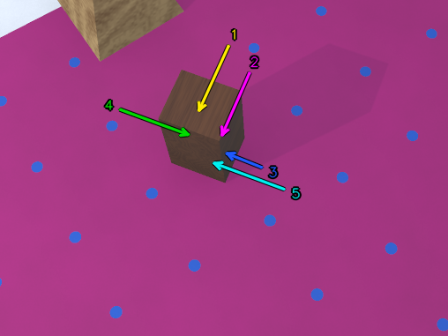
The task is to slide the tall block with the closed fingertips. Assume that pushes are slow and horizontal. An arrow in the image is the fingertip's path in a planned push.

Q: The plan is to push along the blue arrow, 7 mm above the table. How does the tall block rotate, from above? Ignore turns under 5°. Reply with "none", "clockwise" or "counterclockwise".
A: none
